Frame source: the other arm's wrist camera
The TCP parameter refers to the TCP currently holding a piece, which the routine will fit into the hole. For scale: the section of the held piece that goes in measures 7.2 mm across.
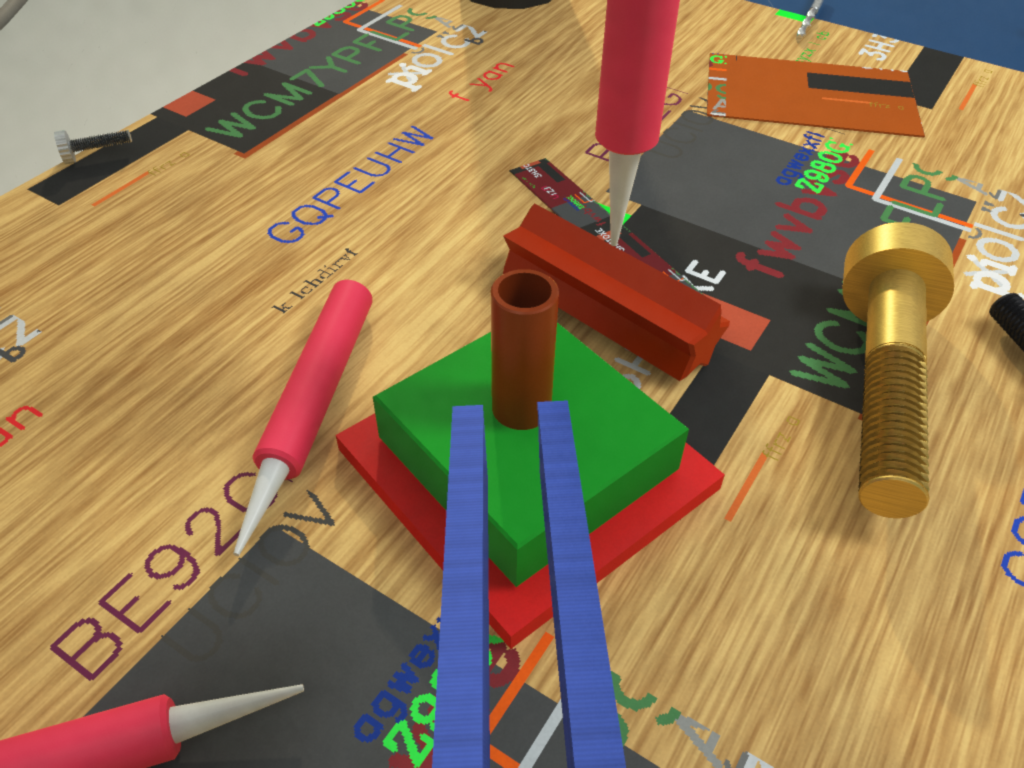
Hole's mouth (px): [524, 290]
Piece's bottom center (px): [613, 244]
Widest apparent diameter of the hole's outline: 54 px
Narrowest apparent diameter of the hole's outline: 35 px
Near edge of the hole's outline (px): [522, 308]
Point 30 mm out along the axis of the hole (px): [528, 169]
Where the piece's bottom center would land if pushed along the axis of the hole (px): [613, 248]
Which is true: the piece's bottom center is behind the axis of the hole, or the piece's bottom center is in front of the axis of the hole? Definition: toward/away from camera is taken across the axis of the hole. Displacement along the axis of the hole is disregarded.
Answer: Behind
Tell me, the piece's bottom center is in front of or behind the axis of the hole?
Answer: Behind
